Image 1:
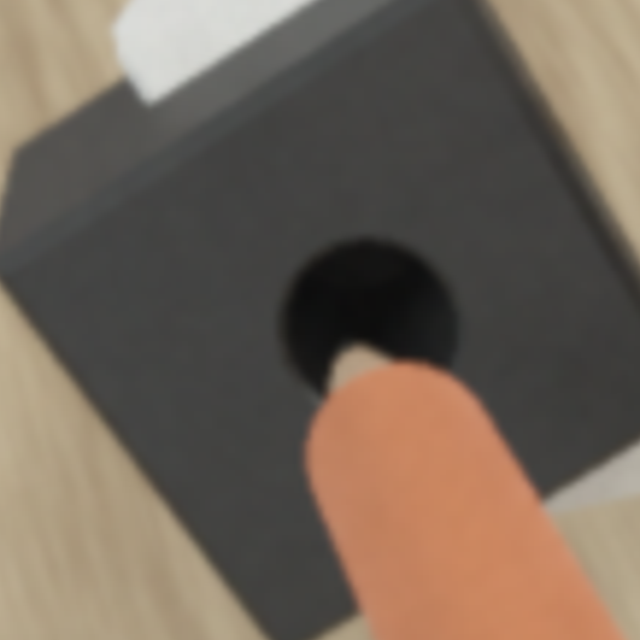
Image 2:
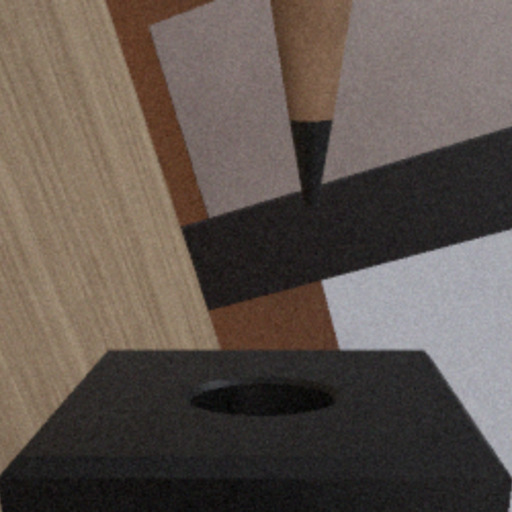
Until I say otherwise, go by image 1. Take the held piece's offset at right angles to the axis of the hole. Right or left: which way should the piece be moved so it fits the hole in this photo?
right
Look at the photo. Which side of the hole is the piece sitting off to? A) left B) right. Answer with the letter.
A
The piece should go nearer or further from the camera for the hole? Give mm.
Further, 4.7 mm.
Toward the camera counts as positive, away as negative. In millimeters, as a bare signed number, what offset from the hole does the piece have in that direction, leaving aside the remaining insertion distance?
4.7
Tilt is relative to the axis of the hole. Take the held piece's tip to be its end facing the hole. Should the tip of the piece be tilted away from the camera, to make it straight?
No
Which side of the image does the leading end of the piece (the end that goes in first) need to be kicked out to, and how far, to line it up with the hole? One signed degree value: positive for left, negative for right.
-5.7°
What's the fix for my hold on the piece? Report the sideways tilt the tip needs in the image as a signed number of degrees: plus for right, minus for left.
5.7°
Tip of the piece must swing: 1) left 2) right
2
